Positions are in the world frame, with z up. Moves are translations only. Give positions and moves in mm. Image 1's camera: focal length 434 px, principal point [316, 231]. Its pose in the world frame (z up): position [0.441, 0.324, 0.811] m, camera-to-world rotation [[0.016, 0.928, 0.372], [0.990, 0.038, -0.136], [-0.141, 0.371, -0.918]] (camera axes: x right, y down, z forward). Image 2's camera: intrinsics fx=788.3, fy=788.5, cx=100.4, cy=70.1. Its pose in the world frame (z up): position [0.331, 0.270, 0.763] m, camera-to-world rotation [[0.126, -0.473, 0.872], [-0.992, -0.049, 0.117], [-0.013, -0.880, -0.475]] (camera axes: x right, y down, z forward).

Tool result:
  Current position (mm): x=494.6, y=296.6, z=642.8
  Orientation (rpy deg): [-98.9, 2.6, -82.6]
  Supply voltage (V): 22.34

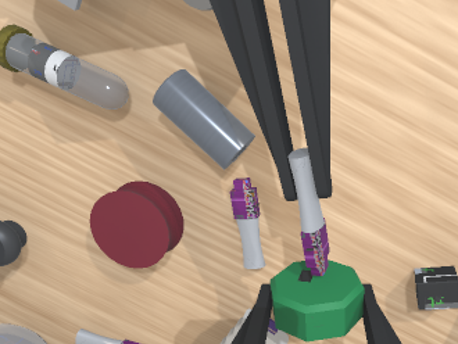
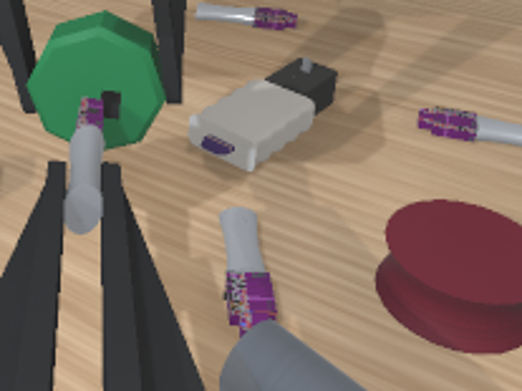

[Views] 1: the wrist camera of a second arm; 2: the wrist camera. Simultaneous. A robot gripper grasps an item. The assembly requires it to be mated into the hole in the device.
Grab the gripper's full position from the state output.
x=494.6, y=296.6, z=642.8
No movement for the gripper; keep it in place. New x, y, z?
x=494.6, y=296.6, z=642.8
